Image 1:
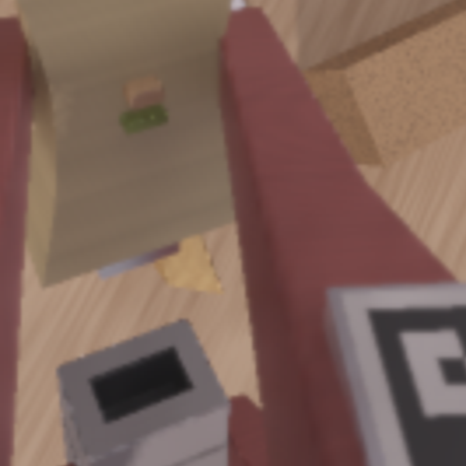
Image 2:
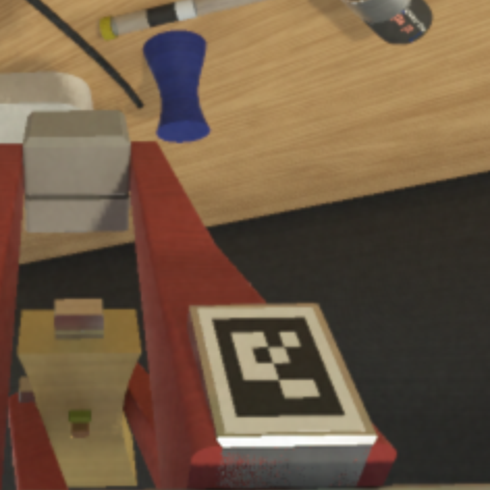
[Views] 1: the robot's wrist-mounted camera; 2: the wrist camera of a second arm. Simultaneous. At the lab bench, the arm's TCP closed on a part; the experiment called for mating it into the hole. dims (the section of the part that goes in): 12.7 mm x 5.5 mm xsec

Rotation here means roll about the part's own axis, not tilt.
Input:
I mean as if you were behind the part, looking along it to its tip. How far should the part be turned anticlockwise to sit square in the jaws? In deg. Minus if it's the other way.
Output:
-20
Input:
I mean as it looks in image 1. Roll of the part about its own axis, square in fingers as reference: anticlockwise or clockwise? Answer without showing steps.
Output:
anticlockwise
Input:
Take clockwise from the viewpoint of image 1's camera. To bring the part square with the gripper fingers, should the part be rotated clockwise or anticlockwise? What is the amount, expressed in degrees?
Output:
20 deg clockwise
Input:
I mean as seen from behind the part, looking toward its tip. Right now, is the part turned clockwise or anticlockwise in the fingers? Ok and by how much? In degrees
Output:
20 deg anticlockwise
